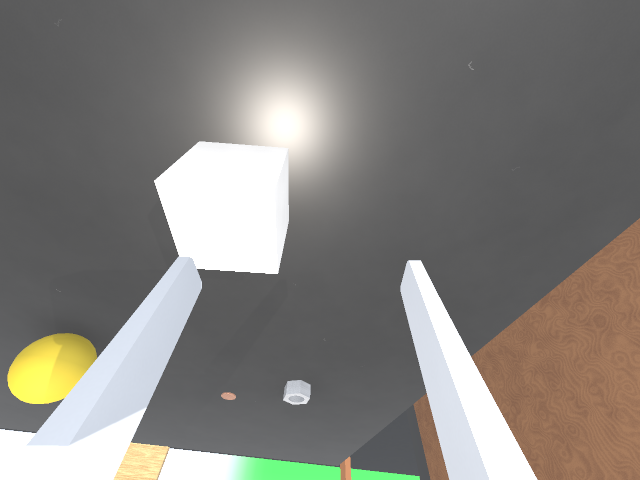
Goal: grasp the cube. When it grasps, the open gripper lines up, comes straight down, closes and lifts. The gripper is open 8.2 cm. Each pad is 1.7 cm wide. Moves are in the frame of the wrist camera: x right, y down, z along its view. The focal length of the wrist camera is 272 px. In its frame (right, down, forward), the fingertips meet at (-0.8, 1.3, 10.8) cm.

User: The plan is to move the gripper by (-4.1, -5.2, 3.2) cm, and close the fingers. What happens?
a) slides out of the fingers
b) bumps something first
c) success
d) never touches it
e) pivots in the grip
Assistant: c

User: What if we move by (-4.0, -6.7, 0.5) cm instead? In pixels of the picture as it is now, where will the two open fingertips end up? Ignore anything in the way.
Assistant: (107, 108) and (302, 109)

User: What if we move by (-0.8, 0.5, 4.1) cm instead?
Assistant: (215, 272) and (365, 274)

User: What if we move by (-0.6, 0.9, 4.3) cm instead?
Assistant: (221, 279) and (368, 281)

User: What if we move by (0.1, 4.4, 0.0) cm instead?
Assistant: (201, 379) and (407, 384)
